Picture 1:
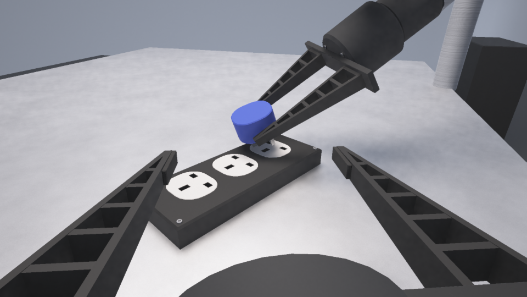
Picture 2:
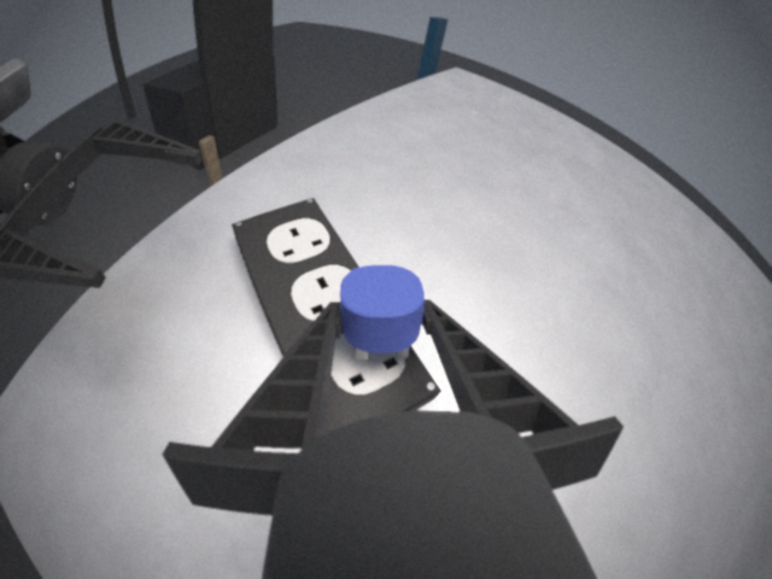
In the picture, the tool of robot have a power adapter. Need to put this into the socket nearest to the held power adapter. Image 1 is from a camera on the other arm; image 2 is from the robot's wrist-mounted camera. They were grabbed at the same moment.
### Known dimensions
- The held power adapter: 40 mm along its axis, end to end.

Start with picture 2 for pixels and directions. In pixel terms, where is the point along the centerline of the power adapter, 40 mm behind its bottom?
(381, 287)
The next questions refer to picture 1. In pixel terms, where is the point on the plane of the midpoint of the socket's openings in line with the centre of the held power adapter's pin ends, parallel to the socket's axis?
(261, 145)
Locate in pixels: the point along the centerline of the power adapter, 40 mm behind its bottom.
(251, 112)
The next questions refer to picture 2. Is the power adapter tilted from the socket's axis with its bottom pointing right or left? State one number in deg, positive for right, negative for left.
+9.2
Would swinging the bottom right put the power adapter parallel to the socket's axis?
No
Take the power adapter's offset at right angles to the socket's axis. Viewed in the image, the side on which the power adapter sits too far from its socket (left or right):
Right
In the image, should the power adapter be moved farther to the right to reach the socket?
No
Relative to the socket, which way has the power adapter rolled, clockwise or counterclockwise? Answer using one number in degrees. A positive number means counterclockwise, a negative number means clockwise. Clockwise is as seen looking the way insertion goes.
-28.2
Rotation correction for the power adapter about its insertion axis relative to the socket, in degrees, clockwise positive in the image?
-28.2
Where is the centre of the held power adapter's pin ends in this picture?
(380, 344)
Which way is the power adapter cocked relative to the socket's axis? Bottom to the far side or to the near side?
Near side
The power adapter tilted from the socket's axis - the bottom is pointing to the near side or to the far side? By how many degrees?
Near side, 17.1 degrees
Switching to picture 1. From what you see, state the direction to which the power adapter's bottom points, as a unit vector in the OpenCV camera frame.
[0.27, 0.77, 0.58]
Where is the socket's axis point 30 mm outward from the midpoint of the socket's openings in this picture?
(270, 122)
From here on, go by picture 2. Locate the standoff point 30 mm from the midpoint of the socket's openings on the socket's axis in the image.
(370, 333)
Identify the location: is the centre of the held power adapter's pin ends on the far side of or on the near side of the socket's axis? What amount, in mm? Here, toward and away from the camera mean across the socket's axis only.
Far side, 9 mm
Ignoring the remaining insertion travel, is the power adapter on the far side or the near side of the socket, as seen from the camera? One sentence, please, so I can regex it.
It is on the far side.
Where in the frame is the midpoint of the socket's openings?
(365, 357)
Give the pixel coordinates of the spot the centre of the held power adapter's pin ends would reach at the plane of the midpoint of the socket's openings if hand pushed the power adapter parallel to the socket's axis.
(380, 347)
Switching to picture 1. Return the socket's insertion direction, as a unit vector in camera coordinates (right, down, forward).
[-0.01, 0.90, 0.44]
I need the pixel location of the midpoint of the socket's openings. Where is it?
(270, 148)
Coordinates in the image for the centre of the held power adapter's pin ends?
(261, 142)
